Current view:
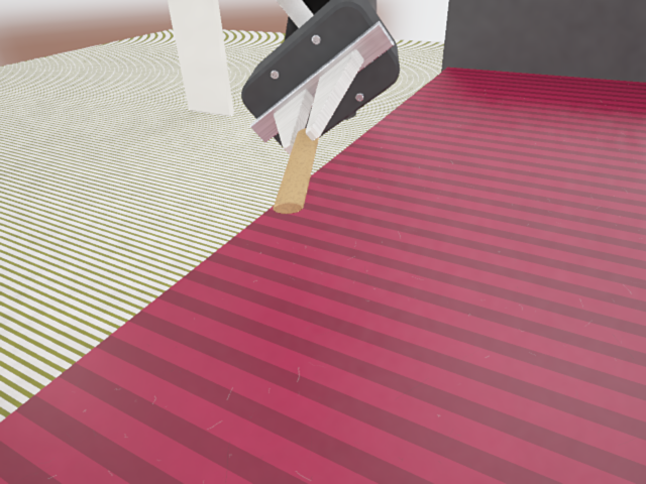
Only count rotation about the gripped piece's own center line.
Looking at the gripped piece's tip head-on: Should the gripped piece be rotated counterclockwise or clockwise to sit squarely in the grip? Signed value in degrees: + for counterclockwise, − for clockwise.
30
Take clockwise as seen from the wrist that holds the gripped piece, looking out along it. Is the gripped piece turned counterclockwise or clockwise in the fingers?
Counterclockwise
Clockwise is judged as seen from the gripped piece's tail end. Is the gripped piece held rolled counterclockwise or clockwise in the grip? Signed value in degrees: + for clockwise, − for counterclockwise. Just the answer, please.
-30
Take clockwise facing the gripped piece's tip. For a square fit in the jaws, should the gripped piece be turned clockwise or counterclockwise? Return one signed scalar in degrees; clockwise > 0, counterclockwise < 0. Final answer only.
-30
